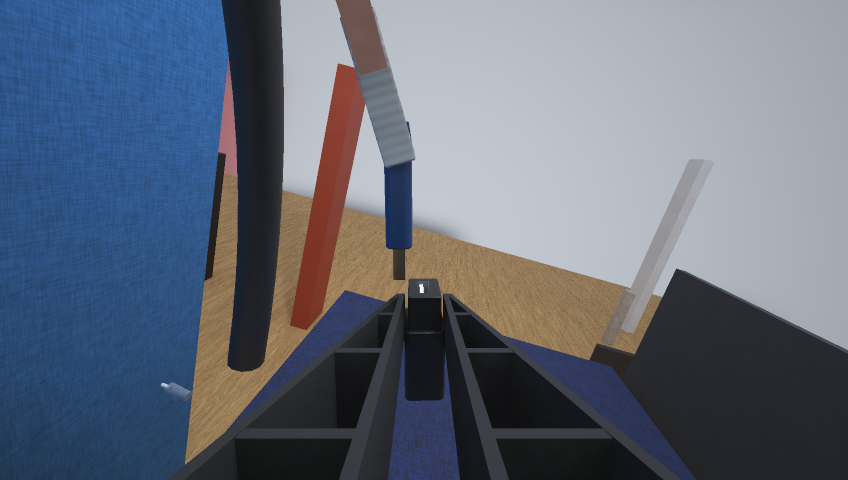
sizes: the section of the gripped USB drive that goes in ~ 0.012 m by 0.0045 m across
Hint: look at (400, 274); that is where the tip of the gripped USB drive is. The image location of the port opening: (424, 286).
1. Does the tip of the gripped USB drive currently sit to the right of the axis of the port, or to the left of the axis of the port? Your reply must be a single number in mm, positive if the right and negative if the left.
-9
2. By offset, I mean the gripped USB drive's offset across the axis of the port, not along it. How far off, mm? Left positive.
9 mm
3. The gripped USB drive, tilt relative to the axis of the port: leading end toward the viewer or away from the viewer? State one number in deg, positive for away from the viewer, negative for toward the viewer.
0
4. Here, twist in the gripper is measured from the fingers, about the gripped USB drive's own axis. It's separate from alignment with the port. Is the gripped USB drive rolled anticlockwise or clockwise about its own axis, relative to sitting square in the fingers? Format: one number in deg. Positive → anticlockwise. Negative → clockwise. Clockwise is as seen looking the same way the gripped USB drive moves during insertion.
-1
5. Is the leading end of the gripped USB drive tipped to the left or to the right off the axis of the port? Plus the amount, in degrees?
0°
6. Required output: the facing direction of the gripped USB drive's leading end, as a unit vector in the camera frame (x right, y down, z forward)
[0.00, 0.97, 0.23]
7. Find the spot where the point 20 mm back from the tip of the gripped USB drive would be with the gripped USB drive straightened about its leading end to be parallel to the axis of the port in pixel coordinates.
(399, 222)
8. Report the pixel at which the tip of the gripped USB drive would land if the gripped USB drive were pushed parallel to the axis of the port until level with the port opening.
(400, 287)
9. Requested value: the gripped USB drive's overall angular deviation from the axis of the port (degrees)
0
